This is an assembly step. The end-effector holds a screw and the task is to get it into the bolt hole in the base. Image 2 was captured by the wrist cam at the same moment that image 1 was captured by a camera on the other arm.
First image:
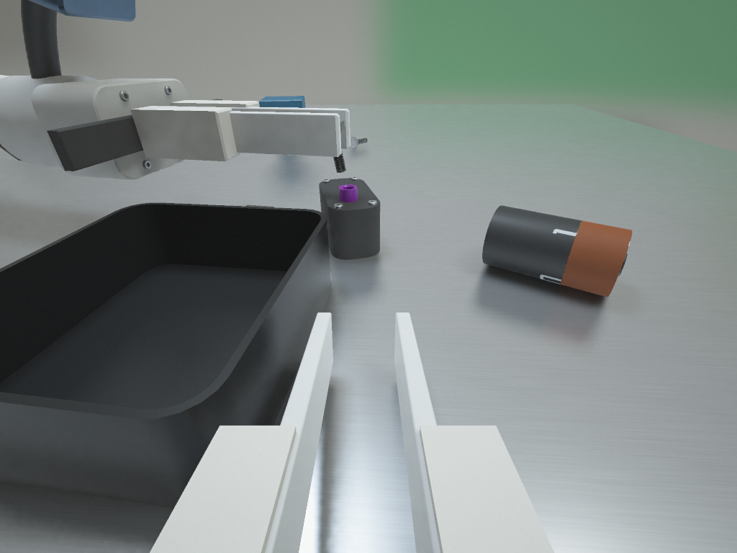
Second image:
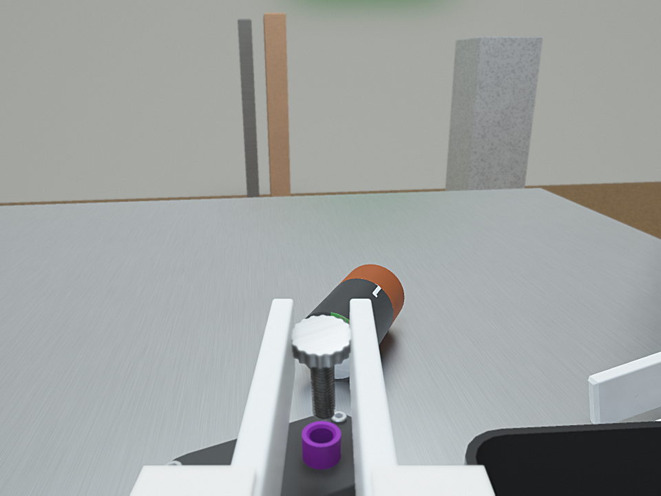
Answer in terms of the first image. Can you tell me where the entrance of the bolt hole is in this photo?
(348, 187)
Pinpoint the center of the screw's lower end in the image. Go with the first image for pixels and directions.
(341, 171)
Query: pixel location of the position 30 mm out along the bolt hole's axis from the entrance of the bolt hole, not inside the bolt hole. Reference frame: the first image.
(345, 131)
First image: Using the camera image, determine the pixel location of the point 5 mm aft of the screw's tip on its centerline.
(339, 162)
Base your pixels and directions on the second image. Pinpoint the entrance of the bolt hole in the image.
(321, 433)
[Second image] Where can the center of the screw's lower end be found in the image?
(323, 412)
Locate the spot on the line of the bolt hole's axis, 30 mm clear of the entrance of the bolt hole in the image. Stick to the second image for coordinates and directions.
(320, 332)
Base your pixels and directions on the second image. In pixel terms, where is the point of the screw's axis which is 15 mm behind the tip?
(322, 367)
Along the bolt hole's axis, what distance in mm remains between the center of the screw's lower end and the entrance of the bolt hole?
9.0 mm
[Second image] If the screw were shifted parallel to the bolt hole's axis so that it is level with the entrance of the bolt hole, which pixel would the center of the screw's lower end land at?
(324, 441)
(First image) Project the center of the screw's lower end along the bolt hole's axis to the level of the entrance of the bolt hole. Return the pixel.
(342, 187)
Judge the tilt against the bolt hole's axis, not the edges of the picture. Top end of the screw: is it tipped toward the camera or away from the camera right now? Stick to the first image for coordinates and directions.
away
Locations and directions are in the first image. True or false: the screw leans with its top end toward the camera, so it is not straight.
False
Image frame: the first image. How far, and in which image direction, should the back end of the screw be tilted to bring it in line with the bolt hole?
10° to the right
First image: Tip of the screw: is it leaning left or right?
Right.
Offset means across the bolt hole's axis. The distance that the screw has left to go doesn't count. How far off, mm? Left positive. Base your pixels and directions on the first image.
3.2 mm
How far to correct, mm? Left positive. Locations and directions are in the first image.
-3.2 mm
